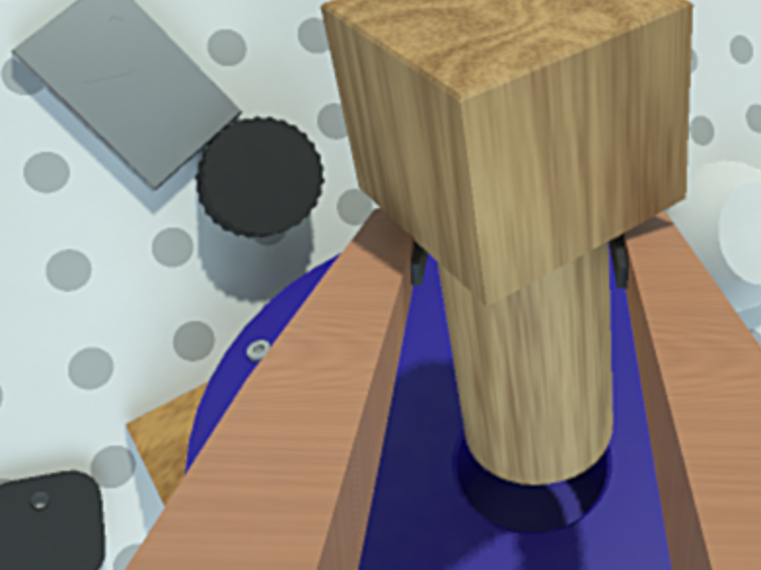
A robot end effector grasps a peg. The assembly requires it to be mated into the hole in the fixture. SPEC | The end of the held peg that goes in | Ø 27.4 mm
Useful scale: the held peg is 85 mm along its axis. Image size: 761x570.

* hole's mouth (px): (531, 459)
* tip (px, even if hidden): (538, 426)
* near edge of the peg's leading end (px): (539, 482)
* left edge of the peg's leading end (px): (472, 429)
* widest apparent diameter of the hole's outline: 152 px
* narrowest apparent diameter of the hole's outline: 133 px
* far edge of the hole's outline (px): (530, 396)
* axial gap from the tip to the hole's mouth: 11.0 mm
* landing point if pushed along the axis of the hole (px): (539, 459)
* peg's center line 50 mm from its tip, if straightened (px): (536, 232)
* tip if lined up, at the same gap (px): (531, 425)

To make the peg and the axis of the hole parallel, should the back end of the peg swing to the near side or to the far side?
near side

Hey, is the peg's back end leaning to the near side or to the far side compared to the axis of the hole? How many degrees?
far side, 5°

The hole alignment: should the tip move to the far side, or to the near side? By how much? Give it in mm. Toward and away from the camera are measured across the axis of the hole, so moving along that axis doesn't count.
far side, 0.1 mm

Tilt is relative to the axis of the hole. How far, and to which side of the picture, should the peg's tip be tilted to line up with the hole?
3° to the left

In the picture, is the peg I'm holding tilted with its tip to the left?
No
